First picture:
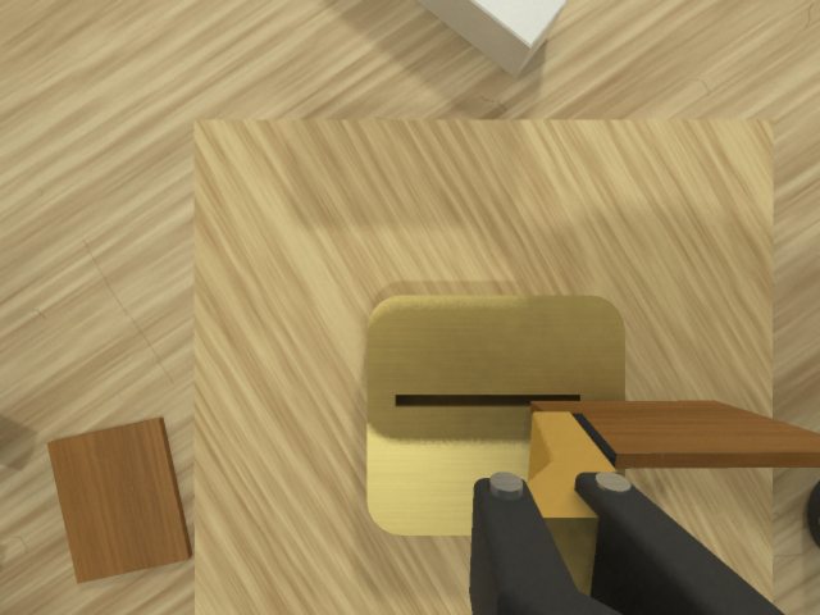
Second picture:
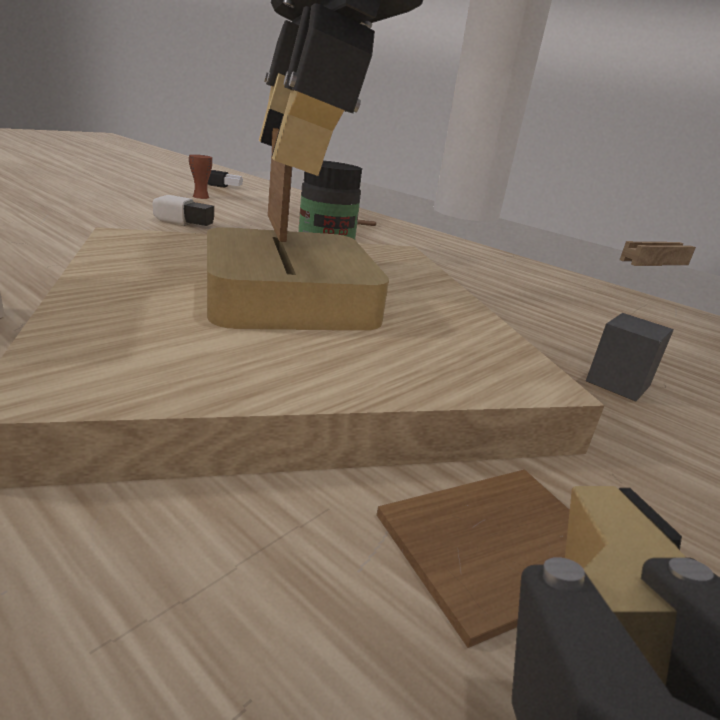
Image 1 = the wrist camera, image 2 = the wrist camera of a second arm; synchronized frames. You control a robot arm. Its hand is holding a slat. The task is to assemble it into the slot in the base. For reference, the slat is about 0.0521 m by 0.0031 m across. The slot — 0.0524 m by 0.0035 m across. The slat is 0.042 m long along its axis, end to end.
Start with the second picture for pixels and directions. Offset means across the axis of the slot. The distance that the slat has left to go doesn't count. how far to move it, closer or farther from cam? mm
closer, 37.4 mm
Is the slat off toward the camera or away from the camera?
away from the camera
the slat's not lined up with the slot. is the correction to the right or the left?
to the right
